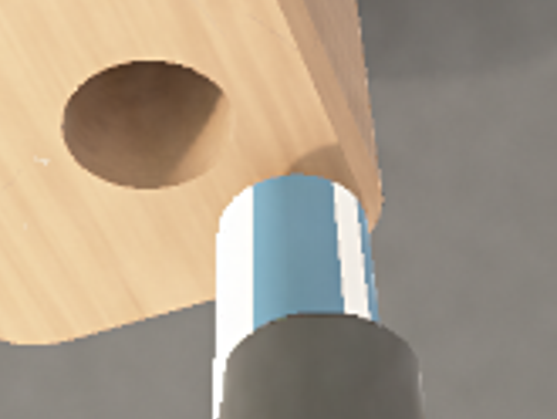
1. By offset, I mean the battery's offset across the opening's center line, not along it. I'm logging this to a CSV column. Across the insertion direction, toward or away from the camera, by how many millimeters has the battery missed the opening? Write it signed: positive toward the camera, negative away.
-10.0
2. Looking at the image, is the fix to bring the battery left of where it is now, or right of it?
The fix is to bring it left.
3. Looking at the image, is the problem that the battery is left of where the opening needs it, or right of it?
It's right of it.
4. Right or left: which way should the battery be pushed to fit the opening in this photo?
It should be pushed to the left.
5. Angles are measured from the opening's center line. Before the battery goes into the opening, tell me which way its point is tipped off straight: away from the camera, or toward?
Away
